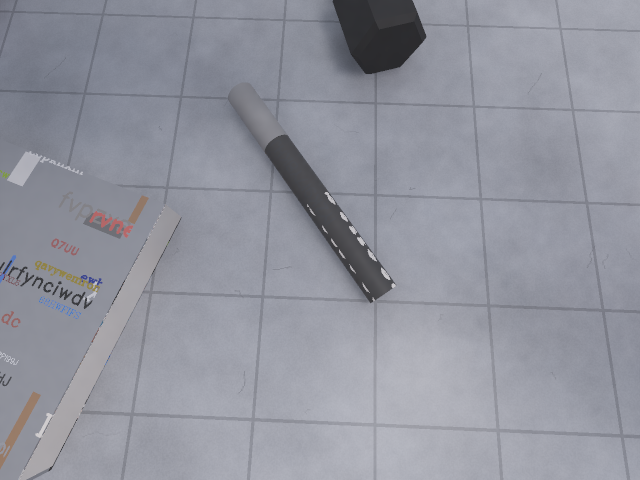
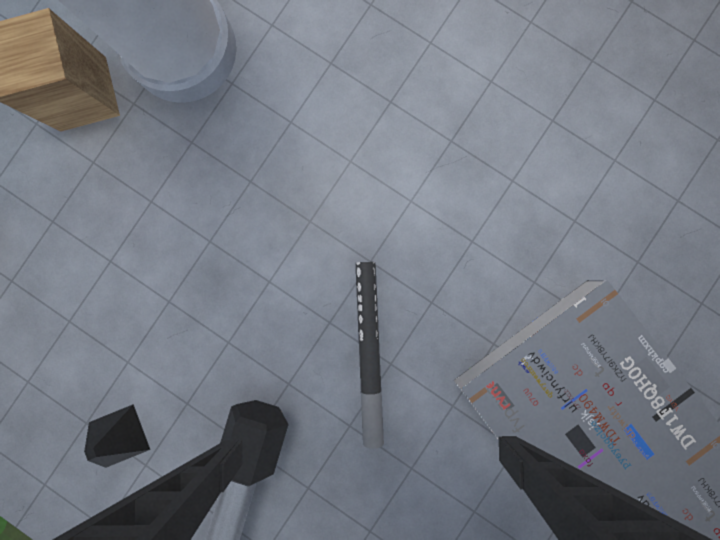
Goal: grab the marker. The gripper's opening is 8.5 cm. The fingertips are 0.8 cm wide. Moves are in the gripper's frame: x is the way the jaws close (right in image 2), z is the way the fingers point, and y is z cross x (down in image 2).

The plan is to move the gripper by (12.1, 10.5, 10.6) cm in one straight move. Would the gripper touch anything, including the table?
No.

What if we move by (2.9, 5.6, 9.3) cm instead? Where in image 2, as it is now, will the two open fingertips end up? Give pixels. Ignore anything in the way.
(347, 466) and (488, 465)

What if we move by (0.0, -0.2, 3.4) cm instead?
(271, 408) and (467, 405)
